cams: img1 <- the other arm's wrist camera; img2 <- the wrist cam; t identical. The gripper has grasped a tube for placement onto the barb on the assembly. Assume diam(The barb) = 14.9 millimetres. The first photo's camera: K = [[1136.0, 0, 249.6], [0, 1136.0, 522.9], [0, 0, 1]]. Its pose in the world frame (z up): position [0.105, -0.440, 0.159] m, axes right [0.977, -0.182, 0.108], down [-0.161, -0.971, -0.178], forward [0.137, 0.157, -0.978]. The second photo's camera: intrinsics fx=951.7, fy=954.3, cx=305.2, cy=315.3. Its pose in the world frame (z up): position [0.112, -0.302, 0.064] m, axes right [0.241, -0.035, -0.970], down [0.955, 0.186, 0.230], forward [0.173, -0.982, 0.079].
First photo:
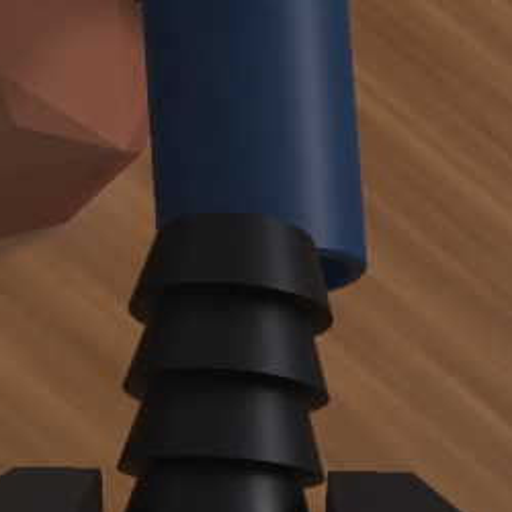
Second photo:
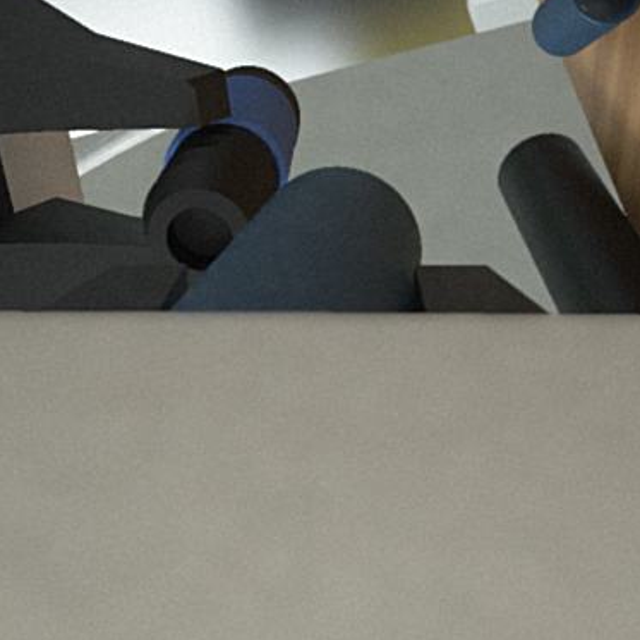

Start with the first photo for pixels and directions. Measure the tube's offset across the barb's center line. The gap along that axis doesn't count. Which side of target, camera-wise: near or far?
Far.

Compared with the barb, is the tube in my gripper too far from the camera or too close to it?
It's too far from the camera.

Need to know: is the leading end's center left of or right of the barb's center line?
right

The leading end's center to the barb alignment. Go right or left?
left

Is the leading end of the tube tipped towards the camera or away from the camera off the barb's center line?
away

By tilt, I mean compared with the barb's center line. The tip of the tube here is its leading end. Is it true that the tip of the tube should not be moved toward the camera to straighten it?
No

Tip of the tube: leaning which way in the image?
Right

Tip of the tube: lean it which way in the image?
Left
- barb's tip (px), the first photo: [235, 243]
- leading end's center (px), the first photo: [263, 279]
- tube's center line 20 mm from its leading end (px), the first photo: [248, 52]
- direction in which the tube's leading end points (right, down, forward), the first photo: [0.07, 1.00, -0.04]
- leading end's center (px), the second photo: [337, 249]
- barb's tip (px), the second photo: [199, 239]
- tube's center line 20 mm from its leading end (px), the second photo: [313, 305]
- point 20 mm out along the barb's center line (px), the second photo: [168, 315]
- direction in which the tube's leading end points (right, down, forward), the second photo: [0.14, -0.31, 0.94]
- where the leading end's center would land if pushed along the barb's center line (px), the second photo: [338, 241]
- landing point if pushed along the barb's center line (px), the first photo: [261, 308]

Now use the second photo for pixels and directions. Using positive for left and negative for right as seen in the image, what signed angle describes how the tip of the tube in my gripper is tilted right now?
-7°

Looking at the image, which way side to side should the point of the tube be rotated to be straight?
Left

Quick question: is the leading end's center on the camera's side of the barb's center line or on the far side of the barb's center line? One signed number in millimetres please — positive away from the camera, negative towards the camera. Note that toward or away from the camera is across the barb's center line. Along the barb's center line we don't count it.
-3.3

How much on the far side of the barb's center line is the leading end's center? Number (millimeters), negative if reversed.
-3.3
